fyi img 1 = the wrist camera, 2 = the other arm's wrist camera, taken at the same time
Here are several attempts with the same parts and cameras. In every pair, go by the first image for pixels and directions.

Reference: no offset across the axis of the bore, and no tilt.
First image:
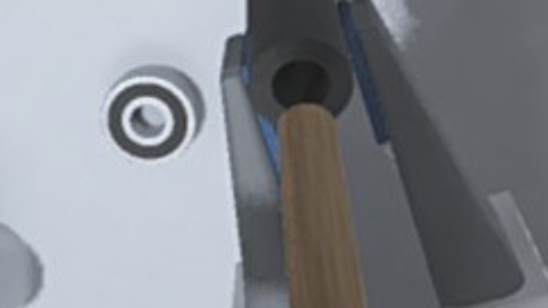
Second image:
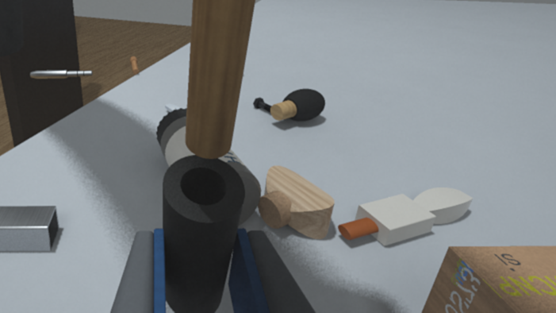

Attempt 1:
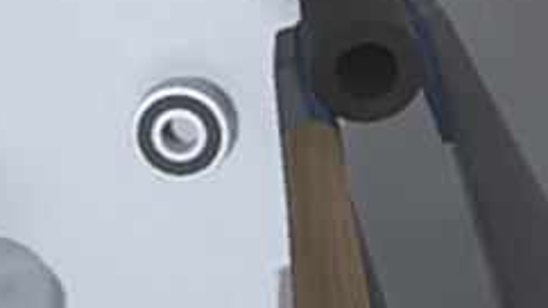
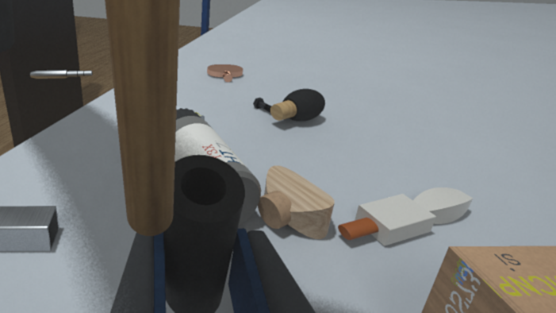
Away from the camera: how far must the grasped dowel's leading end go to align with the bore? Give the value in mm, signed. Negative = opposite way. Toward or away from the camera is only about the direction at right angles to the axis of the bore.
-7.8
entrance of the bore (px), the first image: (366, 72)
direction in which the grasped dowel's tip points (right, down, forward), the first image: [0.00, -0.41, 0.91]

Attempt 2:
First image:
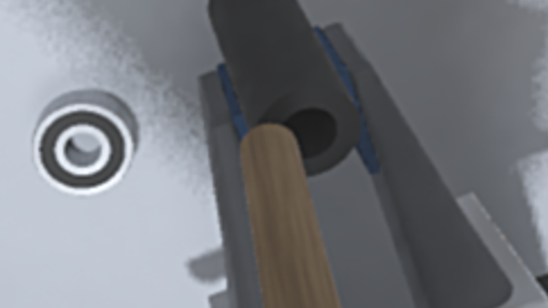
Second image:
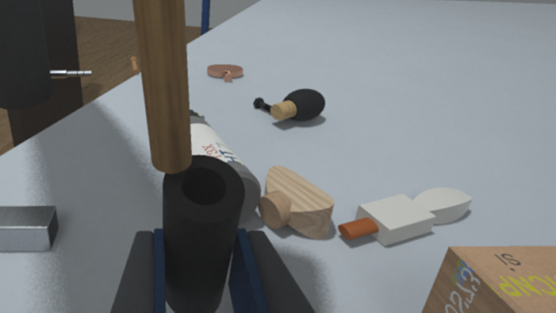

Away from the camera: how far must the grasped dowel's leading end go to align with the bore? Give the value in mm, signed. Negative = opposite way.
2.8
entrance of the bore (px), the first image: (308, 133)
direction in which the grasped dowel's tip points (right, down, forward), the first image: [-0.09, -0.41, 0.91]

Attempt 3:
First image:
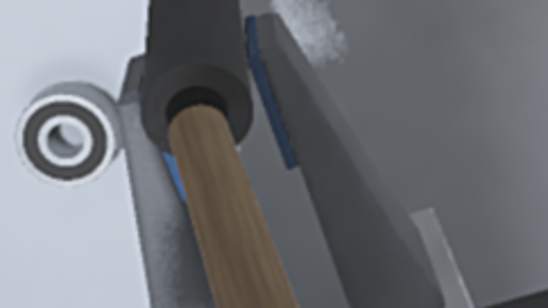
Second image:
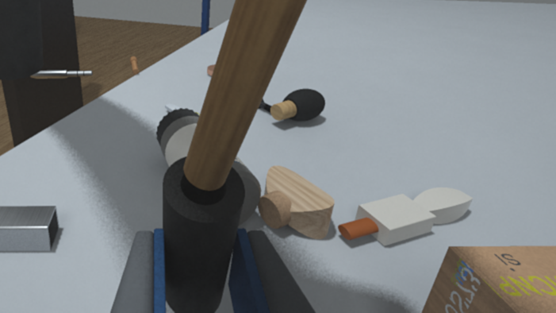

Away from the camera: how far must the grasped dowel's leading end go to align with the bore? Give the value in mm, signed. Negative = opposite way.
-0.2
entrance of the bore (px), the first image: (197, 113)
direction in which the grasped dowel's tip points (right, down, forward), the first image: [-0.23, -0.45, 0.86]

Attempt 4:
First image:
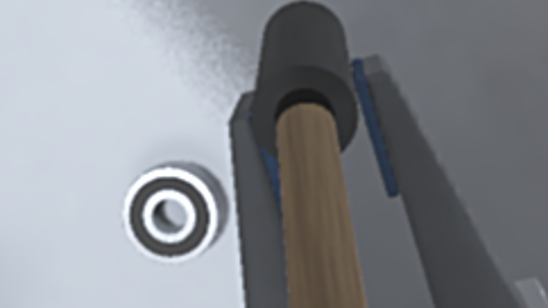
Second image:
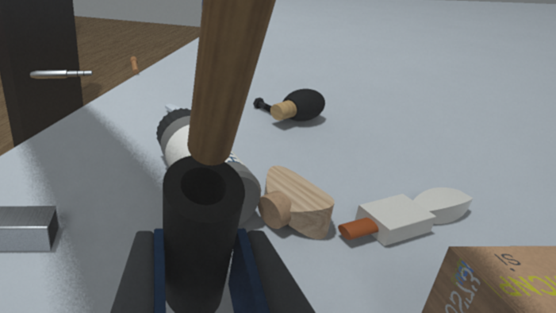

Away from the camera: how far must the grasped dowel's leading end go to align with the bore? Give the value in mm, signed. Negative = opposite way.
1.7
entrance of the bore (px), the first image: (304, 116)
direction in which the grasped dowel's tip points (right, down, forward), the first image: [-0.01, -0.46, 0.89]
